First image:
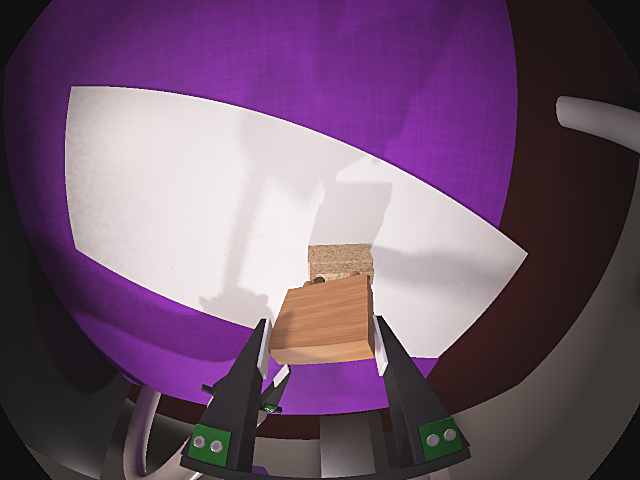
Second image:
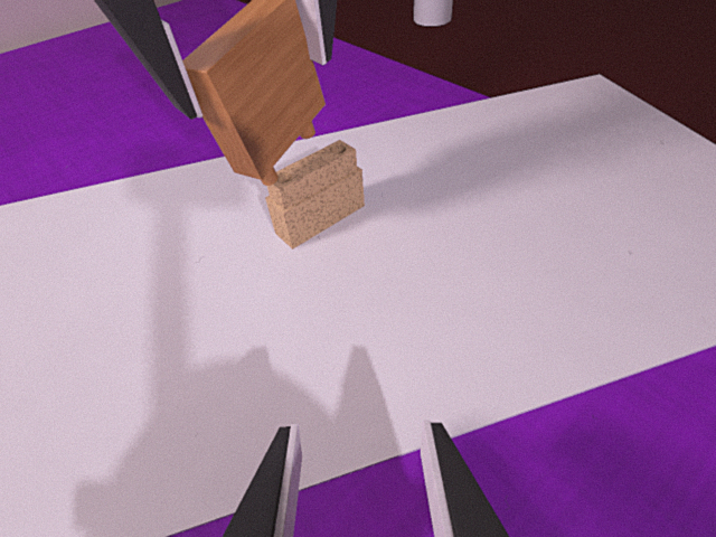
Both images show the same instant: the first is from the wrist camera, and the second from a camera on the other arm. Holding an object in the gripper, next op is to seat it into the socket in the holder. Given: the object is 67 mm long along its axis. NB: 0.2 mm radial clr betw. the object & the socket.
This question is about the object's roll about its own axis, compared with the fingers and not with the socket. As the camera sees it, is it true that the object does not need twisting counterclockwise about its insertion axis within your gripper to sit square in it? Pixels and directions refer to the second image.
Yes

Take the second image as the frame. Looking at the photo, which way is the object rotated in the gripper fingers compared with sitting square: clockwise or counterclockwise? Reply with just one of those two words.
counterclockwise

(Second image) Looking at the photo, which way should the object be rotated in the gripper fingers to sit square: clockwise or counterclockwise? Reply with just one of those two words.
clockwise

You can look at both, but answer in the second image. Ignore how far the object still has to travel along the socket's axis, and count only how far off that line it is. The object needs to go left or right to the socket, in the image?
Right

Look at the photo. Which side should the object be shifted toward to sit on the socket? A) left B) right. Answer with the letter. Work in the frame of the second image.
B

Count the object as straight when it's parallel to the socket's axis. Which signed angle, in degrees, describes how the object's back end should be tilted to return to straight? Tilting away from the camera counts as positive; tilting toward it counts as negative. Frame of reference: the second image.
+5°

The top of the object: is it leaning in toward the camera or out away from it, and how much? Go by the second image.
In toward the camera, 5 degrees

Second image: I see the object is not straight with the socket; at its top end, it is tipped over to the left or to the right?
It is tipped to the left.

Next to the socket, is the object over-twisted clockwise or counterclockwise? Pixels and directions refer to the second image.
counterclockwise

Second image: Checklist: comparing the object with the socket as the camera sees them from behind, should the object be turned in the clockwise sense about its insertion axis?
Yes
